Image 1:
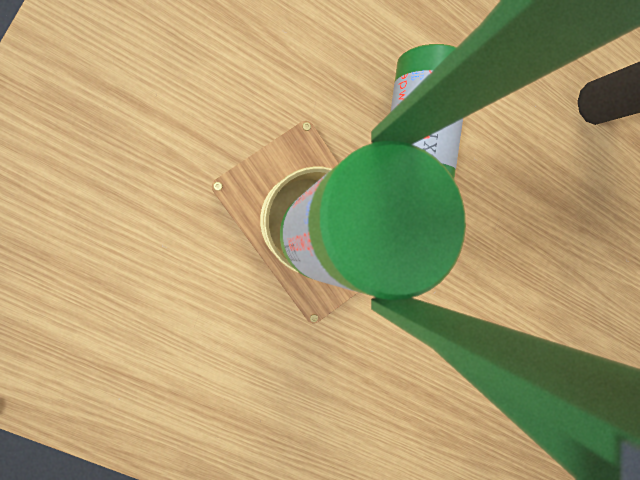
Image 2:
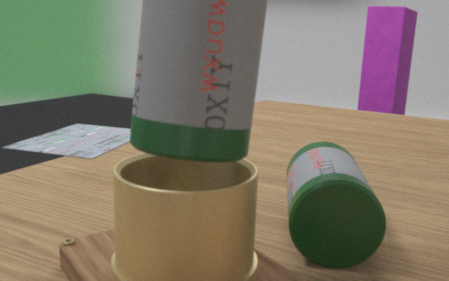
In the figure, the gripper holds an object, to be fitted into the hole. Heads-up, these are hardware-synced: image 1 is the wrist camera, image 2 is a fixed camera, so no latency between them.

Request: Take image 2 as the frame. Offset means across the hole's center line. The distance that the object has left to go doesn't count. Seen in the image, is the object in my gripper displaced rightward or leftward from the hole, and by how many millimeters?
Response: Rightward, 0.9 mm

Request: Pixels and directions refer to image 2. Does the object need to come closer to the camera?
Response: No.

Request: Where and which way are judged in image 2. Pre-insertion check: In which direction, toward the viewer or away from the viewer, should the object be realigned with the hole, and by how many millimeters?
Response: Away from the viewer, 8.1 mm

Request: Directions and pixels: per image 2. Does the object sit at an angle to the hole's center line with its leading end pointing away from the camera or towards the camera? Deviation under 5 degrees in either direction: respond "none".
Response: towards
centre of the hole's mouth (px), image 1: x=319, y=221
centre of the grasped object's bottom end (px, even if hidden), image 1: x=324, y=235
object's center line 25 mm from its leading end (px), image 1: x=336, y=232
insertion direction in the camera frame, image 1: [-0.17, -0.07, 0.98]
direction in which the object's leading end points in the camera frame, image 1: [-0.25, 0.05, 0.97]
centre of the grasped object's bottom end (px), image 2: x=188, y=151
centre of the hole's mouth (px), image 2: x=186, y=167
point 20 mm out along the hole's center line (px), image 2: x=187, y=127
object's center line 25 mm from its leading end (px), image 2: x=194, y=97
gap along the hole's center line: 10.3 mm
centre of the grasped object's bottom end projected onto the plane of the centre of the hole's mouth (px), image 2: x=188, y=172
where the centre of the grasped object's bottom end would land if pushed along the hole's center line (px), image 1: x=321, y=234
